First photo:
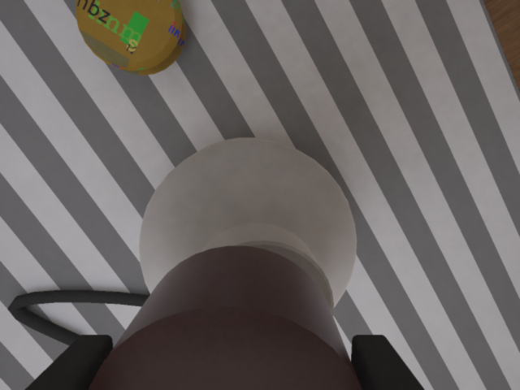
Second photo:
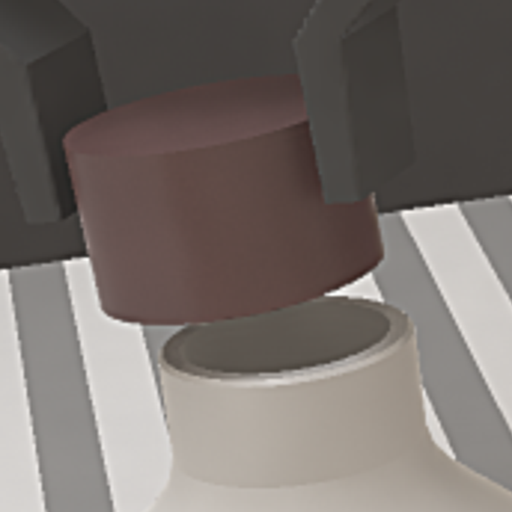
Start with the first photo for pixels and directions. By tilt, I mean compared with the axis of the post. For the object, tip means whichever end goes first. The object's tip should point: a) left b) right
a
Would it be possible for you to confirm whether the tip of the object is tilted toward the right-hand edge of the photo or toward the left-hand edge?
It is tilted toward the right-hand edge.
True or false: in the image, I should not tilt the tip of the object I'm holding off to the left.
False
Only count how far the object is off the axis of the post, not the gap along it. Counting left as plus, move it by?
-5.9 mm
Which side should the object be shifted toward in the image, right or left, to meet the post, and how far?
Right, 5.9 mm
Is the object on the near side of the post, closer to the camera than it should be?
Yes
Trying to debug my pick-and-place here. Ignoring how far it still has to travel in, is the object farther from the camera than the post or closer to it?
Closer
